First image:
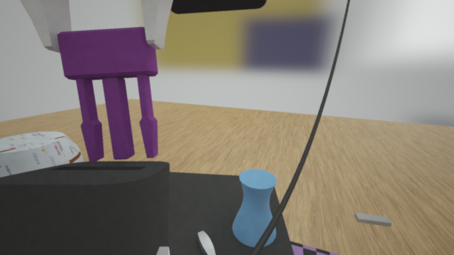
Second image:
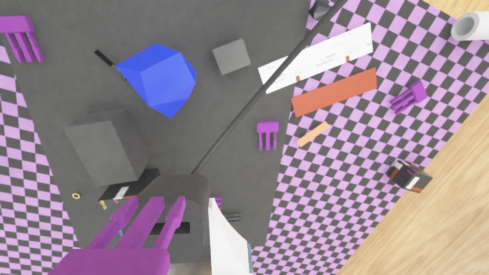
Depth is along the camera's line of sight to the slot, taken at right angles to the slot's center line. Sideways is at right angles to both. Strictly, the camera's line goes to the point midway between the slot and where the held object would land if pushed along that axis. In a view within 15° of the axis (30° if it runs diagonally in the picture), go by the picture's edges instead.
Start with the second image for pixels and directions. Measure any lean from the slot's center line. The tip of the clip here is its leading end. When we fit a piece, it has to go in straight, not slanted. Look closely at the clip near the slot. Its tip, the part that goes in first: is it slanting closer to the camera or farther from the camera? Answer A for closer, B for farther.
A

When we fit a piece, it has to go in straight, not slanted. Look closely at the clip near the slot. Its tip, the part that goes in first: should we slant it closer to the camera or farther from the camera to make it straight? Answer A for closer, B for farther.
B

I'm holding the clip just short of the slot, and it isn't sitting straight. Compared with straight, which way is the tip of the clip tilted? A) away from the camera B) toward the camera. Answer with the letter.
B

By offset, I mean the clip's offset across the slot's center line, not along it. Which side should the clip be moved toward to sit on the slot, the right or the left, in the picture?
right

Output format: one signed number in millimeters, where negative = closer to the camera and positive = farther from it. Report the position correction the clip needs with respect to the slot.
11.8
